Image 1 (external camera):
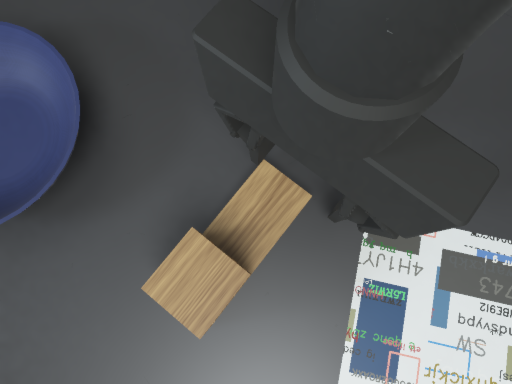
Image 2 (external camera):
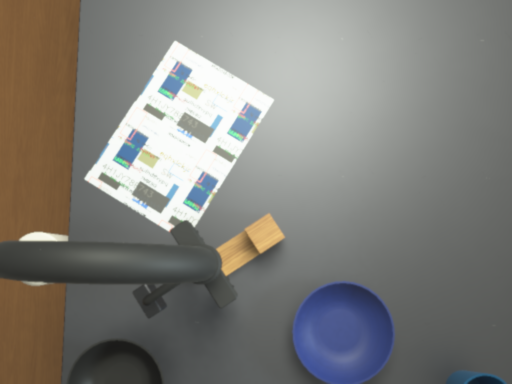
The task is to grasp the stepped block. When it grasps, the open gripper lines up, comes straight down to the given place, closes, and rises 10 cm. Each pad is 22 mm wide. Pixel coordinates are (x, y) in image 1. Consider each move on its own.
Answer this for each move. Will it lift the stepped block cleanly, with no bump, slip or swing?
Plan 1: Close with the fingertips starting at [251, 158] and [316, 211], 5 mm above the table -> Yes
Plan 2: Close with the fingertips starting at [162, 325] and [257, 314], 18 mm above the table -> No
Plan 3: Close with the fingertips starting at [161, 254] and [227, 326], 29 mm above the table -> Yes
